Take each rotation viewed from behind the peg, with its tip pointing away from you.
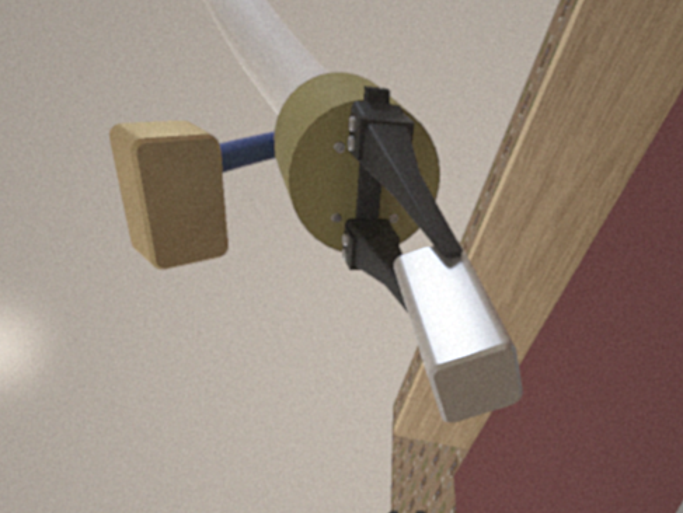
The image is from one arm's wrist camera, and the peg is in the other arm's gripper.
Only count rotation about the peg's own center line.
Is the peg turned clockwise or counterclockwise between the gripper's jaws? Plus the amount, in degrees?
23 deg clockwise

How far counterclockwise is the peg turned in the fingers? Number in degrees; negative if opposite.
-23
